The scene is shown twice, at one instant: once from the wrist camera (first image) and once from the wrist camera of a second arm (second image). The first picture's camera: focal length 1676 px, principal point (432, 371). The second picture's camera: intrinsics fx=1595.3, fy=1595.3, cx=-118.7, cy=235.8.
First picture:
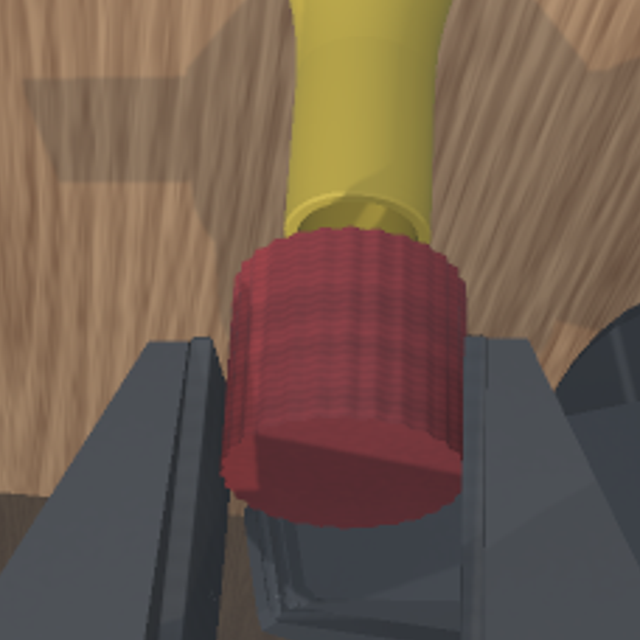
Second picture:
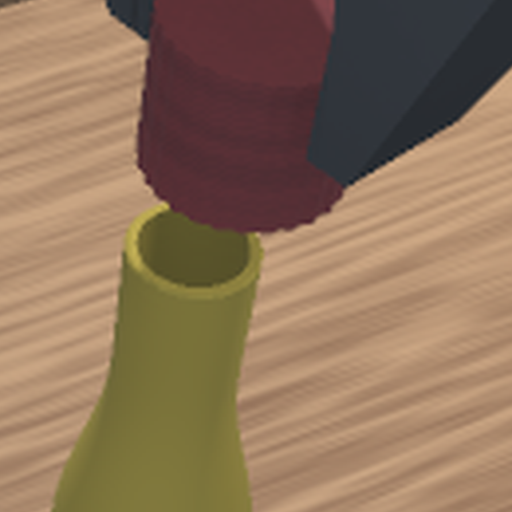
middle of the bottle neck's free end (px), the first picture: (357, 237)
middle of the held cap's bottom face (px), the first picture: (350, 293)
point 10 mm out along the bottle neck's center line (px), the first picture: (351, 343)
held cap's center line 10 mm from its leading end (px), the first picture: (346, 408)
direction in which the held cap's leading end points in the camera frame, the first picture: [0.00, -0.86, 0.50]
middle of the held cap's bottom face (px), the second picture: (242, 158)
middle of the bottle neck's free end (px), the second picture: (193, 246)
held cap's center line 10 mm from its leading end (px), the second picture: (260, 66)
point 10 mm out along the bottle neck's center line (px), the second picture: (206, 161)
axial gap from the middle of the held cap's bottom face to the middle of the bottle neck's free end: 8.1 mm
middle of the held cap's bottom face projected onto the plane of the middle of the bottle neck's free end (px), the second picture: (230, 226)
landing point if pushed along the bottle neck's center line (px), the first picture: (354, 206)

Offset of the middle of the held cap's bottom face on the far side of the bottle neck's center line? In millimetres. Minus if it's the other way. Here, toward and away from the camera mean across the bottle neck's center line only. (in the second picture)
+3.1

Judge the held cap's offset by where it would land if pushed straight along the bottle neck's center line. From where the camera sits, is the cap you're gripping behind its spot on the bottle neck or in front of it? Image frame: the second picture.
Behind

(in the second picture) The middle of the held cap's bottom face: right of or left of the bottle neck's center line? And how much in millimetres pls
2.8 mm right

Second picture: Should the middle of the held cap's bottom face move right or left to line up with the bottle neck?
left
